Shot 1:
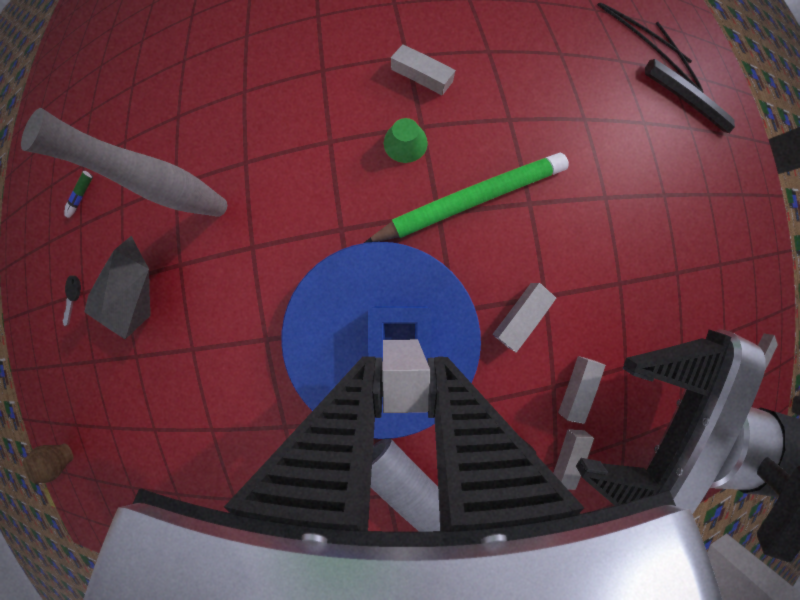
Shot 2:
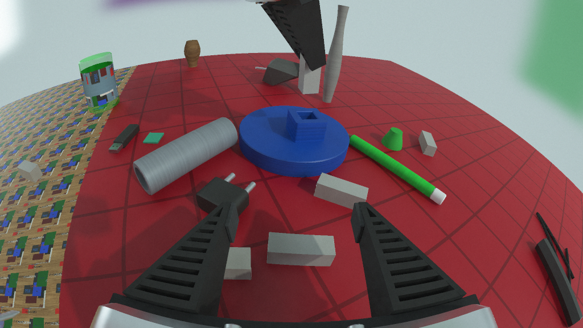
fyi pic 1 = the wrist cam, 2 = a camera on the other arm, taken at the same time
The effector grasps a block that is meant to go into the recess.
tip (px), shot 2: (308, 90)
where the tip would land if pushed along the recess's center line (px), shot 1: (401, 346)
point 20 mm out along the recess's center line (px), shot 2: (310, 94)
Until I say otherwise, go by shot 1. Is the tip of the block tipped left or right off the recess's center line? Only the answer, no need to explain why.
left
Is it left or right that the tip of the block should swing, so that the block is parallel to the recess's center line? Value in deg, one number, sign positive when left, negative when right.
-3
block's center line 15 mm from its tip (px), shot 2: (309, 74)
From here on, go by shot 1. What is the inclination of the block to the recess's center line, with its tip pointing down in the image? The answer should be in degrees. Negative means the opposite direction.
-5
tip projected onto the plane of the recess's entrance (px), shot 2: (304, 115)
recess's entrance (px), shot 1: (399, 339)
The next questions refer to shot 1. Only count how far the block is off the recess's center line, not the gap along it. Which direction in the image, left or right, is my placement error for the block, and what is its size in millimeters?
Right, 0.7 mm
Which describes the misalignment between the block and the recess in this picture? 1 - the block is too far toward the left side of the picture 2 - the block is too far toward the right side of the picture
2
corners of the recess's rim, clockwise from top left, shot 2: (297, 111), (312, 111), (318, 118), (302, 119)
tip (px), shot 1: (400, 356)
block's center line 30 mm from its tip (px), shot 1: (404, 381)
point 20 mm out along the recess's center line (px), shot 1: (398, 346)
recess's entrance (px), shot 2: (307, 115)
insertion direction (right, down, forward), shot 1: [0.01, -0.03, 1.00]
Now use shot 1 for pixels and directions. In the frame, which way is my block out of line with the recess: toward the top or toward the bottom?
bottom
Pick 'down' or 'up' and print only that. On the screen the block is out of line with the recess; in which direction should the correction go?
up
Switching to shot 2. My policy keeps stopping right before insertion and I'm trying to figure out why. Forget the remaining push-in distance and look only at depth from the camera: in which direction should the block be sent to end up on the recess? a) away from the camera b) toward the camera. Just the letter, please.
a
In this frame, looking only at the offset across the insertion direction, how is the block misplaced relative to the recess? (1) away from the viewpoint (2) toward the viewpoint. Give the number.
2
